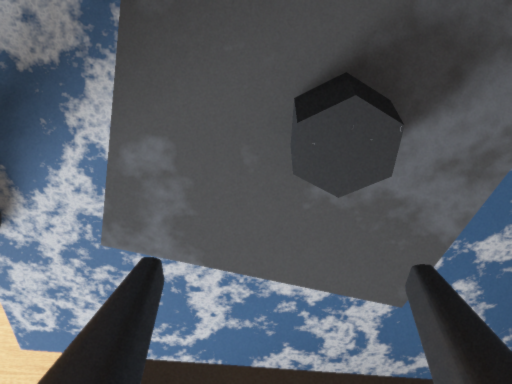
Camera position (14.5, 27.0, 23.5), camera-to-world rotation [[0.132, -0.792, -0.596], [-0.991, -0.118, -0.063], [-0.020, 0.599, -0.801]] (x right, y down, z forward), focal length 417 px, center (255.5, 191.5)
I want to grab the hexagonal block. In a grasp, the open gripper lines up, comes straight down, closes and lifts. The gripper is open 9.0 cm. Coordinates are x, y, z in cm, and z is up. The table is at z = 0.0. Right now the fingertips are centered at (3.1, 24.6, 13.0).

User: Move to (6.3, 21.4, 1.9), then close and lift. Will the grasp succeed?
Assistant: No

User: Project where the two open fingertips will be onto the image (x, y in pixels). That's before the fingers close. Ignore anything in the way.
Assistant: (263, 82) and (431, 86)

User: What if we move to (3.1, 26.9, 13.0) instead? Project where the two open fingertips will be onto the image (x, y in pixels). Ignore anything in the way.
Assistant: (98, 263) and (345, 269)

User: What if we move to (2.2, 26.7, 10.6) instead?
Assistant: (123, 237) and (336, 242)

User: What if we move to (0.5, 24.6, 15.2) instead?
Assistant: (151, 364) and (399, 370)

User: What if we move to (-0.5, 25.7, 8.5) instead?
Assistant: (157, 250) and (336, 254)

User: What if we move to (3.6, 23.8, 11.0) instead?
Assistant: (192, 226) and (417, 232)

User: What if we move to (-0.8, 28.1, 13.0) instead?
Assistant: (79, 325) and (294, 331)

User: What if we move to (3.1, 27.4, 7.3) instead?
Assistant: (127, 173) and (317, 178)
